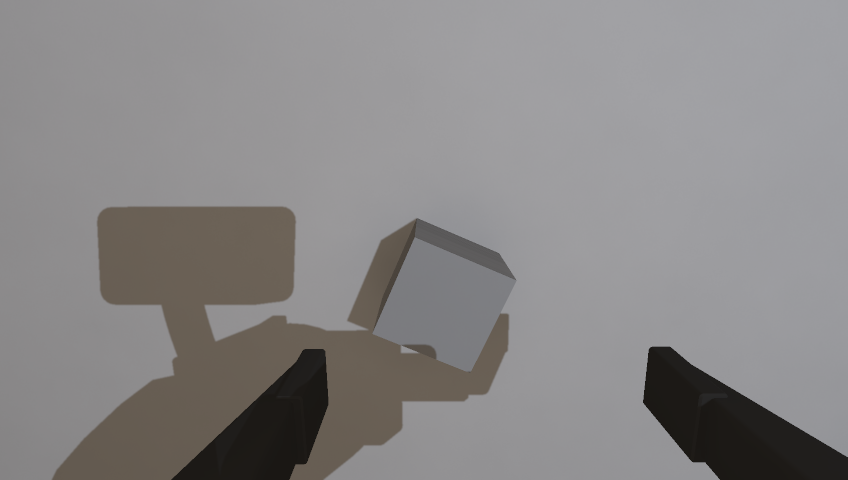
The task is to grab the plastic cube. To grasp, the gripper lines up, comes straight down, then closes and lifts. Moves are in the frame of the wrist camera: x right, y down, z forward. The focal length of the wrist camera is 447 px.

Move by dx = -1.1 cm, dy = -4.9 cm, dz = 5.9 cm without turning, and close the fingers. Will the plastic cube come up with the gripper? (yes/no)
no

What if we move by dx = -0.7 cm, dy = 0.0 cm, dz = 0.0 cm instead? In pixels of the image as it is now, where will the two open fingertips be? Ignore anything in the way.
[304, 378] and [621, 376]

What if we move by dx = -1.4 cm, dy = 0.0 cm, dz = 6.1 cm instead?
[324, 334] and [542, 332]

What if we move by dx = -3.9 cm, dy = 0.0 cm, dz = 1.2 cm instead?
[214, 366] and [505, 364]

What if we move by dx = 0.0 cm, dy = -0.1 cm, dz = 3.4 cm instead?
[347, 346] and [600, 344]

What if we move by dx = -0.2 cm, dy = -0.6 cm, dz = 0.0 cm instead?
[319, 357] and [636, 355]

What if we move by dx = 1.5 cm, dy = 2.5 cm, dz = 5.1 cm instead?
[389, 400] and [618, 399]

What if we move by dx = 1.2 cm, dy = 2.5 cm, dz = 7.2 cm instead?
[387, 384] and [592, 382]
